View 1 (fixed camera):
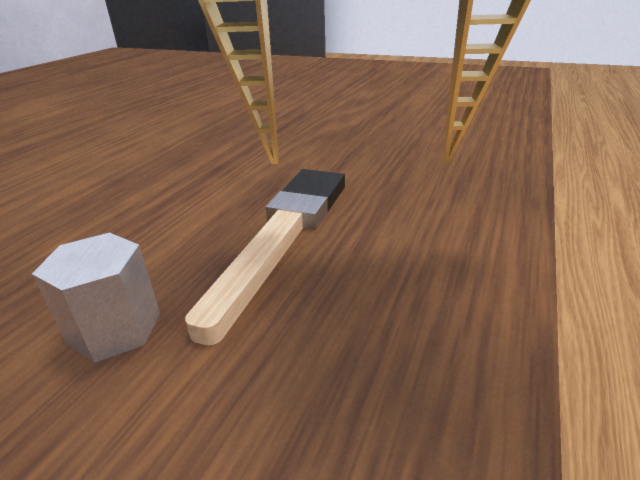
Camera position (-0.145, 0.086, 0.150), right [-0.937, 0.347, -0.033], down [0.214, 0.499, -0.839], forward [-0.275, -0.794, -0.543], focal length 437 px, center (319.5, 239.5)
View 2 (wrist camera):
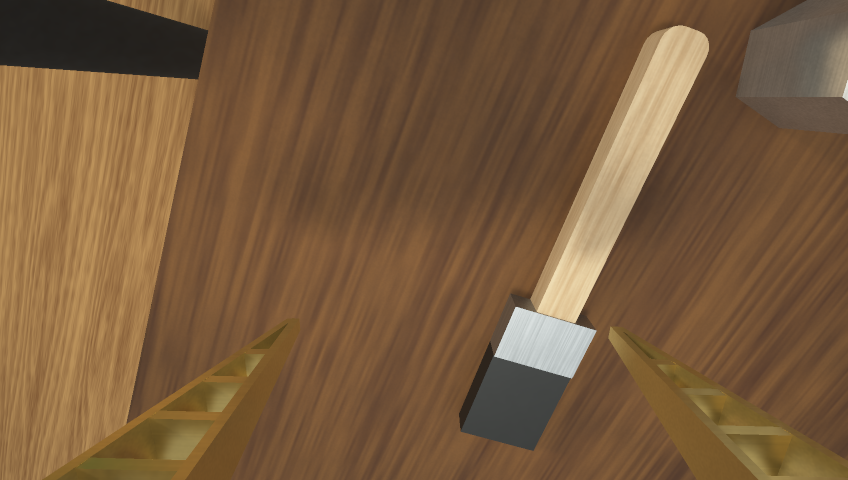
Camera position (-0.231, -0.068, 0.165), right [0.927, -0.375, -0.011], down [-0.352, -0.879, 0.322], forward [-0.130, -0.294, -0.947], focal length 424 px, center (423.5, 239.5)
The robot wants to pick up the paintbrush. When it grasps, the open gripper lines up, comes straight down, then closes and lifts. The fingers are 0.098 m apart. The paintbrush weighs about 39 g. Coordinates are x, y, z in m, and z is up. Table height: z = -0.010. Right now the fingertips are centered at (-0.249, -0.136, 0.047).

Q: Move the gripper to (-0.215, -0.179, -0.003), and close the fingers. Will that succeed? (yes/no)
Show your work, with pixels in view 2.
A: Open fingertips: (444, 321) and (663, 327)
Their height above the table: 0.007 m
Way in: clear.
The fingers overlap it by 0.006 m from their tips.
Width at the pads: 0.039 m
Once gripped, the pads press on it about 10° from head-on.
Weight: about 39 g
Center of mass: (559, 296), 0.013 m horizontally from the middle of where it's gripped
The pads can hold that.
Answer: yes

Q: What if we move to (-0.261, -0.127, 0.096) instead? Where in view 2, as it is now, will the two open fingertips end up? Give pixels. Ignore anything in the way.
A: (155, 427) and (635, 440)
